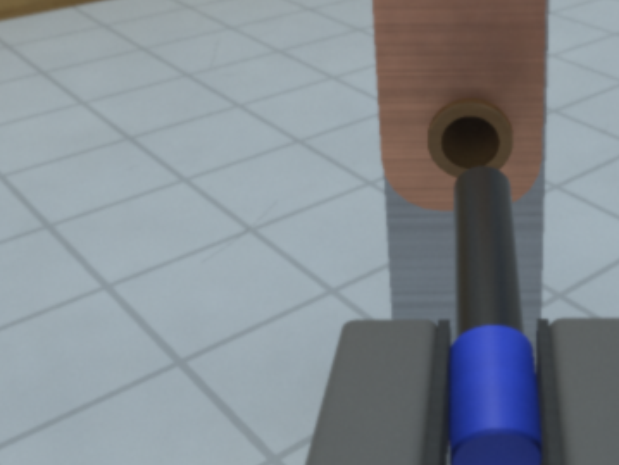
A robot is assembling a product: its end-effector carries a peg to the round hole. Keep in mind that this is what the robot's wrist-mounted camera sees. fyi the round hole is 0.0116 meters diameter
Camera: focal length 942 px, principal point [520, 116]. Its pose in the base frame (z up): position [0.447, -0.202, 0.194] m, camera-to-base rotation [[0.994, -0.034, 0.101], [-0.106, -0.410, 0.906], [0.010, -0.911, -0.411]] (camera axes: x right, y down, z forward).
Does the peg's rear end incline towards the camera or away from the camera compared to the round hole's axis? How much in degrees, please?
9 deg away
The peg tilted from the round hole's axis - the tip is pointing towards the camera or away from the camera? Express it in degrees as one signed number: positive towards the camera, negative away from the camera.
9
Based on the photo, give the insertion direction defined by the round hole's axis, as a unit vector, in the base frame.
[0.06, 1.00, 0.00]
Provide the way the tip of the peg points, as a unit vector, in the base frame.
[0.04, 0.99, 0.16]
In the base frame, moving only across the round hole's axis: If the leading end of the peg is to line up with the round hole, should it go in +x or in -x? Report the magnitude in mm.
2.3 mm -x
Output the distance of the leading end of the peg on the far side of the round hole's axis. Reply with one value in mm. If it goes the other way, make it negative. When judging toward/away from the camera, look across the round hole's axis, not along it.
0.1
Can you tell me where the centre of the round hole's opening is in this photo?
[470, 142]
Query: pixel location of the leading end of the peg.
[482, 189]
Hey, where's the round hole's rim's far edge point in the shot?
[470, 168]
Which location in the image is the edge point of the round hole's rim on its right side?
[499, 142]
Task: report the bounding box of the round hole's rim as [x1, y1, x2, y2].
[441, 116, 499, 168]
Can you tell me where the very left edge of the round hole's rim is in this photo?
[440, 142]
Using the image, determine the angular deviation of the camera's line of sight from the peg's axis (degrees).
38
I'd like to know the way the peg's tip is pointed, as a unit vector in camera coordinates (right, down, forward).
[-0.07, -0.55, 0.83]
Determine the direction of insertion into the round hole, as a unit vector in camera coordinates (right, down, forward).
[-0.04, -0.41, 0.91]
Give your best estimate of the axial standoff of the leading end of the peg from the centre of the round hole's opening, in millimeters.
18.9
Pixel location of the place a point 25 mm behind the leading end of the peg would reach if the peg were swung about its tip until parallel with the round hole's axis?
[482, 267]
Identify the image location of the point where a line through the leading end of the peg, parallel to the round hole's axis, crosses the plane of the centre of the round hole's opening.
[481, 143]
